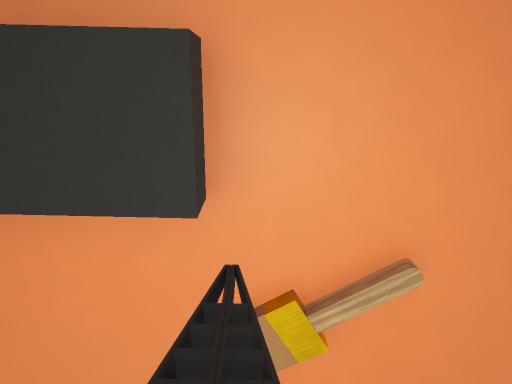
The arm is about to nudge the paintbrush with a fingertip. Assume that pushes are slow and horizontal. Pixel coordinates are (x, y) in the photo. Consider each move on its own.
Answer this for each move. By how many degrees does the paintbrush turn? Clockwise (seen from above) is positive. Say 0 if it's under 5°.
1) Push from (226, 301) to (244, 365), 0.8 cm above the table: -27
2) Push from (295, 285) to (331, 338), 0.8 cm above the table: 34
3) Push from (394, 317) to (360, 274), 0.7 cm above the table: -20
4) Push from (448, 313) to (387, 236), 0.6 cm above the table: -23
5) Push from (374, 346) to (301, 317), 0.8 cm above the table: -13
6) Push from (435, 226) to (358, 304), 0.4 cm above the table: 17
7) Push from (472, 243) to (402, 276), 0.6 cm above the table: 0
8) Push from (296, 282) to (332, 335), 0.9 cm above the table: 26
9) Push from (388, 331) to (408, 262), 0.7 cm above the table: -11
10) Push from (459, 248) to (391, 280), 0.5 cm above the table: 0
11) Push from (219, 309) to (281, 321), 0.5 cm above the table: -11
